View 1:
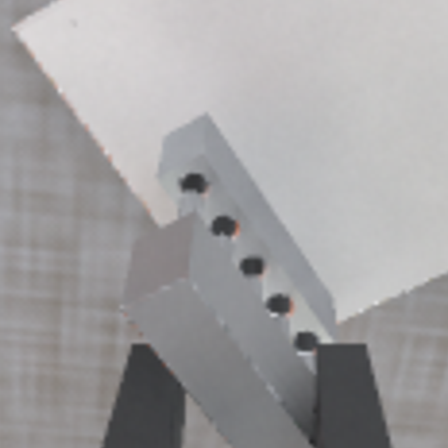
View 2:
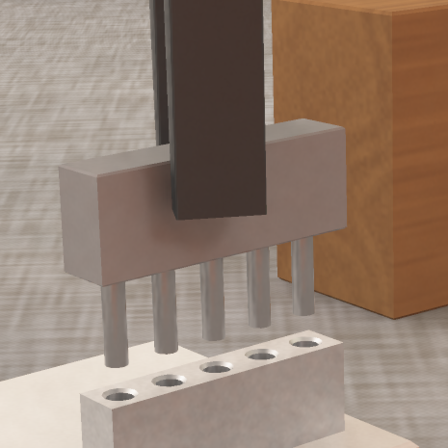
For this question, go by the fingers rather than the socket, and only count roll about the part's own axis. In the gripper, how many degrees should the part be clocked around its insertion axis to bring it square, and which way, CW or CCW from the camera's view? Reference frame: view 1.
30° CW
